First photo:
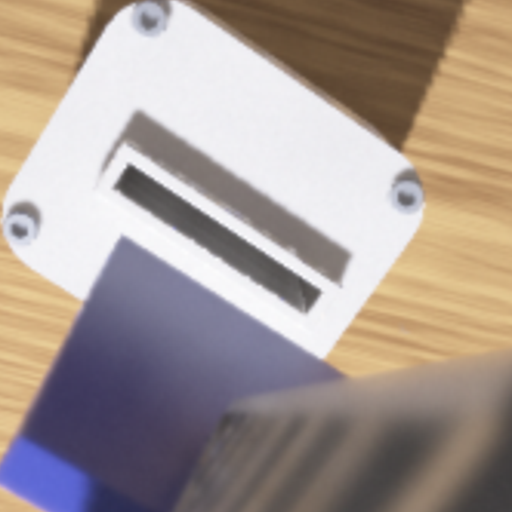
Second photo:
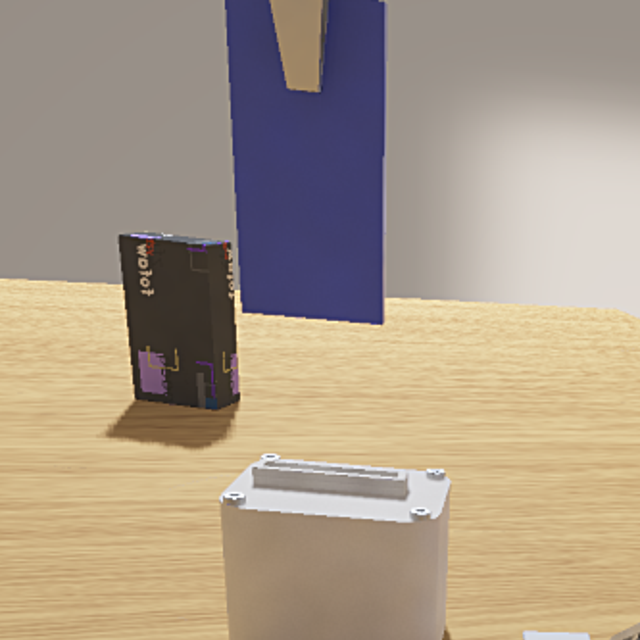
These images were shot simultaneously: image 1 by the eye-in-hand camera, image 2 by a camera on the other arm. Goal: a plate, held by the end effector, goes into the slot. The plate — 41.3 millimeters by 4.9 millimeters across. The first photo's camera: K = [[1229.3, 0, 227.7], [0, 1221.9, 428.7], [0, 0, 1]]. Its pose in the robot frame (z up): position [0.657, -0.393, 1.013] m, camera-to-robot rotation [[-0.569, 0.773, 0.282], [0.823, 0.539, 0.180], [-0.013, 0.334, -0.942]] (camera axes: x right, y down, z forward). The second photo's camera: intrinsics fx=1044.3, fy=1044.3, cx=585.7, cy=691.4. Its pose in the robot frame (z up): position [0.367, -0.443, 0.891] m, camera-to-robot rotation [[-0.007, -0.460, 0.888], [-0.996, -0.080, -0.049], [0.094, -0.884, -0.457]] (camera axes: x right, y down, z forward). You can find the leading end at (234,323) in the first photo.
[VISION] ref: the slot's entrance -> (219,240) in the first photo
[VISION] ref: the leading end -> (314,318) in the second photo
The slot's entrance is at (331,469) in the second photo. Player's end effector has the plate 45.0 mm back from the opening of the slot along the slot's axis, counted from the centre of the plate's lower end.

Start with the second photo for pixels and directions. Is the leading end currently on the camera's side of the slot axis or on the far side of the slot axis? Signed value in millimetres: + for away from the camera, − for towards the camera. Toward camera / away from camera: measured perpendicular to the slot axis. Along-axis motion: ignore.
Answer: +2.3
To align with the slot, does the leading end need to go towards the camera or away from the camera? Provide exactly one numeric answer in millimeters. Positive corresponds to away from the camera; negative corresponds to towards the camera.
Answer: -2.3
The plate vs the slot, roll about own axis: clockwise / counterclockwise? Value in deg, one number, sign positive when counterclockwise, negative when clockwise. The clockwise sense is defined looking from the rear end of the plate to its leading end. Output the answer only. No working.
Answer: +1
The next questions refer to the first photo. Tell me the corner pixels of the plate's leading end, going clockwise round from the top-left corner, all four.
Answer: (122,232), (361,383), (341,409), (104,261)
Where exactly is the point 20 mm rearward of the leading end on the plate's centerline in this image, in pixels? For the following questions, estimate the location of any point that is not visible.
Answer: (232,364)
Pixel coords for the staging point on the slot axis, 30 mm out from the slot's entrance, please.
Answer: (215,276)
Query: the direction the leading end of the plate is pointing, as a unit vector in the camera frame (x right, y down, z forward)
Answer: [0.02, -0.35, 0.94]
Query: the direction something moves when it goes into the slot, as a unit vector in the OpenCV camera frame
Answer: [0.01, -0.33, 0.94]
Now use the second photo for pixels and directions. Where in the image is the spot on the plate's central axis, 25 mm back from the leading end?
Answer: (312,226)
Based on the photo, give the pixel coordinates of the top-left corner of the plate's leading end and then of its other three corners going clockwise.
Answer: (241,312), (245,310), (385,323), (383,325)
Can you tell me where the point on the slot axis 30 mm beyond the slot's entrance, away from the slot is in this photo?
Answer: (330,372)
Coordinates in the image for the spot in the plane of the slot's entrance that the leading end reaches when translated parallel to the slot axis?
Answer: (317,466)
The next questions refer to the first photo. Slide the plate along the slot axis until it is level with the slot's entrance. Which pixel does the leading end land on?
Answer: (236,260)
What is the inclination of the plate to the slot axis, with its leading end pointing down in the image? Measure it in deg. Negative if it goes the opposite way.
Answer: -1
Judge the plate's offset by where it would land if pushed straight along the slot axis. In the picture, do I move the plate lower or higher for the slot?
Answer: Move it higher in the picture.
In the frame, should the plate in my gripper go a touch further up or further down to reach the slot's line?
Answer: up
